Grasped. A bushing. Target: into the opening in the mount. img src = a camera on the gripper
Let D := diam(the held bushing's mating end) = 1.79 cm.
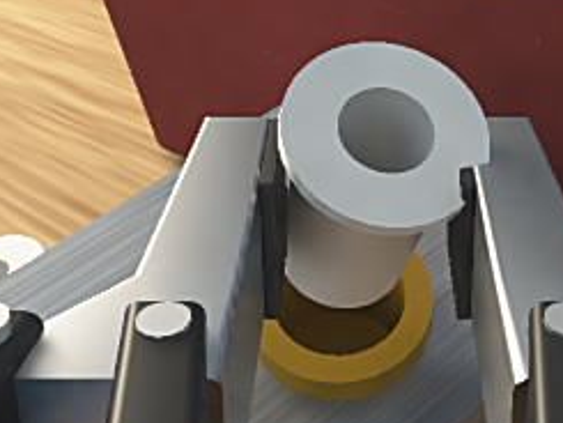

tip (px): [341, 244]
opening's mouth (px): [339, 295]
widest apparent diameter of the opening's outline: 133 px
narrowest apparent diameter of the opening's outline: 115 px
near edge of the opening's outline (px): [340, 355]
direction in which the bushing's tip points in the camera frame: [-0.19, 0.61, 0.77]
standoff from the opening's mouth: 6.0 mm
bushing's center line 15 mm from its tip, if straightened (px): [339, 172]
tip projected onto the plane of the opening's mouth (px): [342, 270]
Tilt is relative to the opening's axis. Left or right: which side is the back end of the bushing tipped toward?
Right
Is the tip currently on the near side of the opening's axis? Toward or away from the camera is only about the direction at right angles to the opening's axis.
no
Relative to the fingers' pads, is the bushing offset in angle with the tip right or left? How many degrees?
left, 10.8°
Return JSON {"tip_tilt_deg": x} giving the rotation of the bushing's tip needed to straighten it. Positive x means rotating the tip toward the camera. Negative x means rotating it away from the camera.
{"tip_tilt_deg": 10.8}
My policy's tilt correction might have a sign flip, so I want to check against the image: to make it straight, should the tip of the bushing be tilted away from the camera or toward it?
The tip should be tilted toward the camera.
